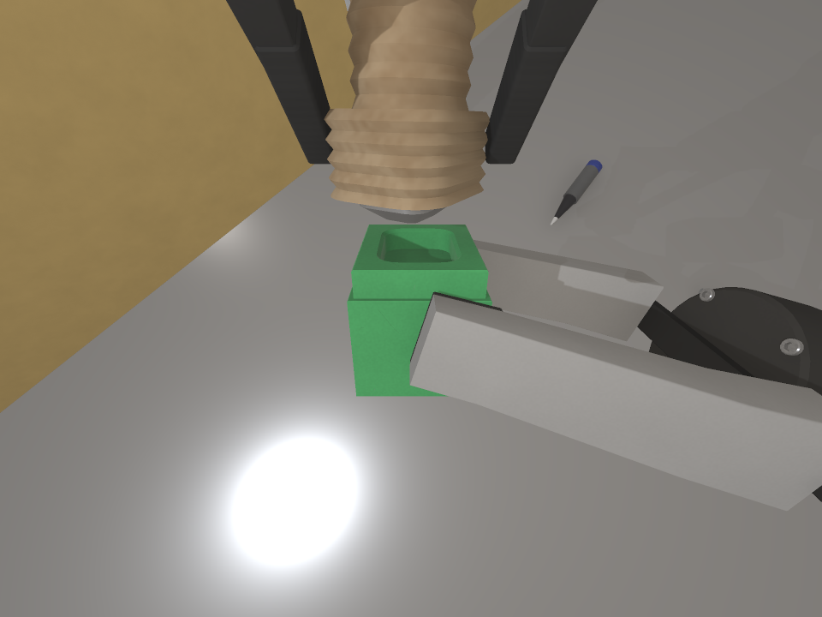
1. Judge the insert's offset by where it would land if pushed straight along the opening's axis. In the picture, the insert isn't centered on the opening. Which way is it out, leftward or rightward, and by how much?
Leftward, 2.3 mm
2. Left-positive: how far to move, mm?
-2.3 mm
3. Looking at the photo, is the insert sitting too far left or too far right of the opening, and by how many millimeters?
Too far left, 2.3 mm
